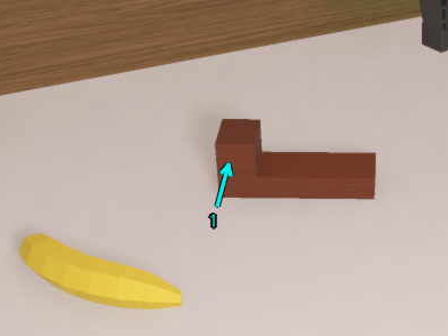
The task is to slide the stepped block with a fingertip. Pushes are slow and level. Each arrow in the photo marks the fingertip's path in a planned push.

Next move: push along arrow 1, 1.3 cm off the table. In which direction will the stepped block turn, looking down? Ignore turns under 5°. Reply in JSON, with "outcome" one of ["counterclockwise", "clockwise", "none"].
{"outcome": "clockwise"}
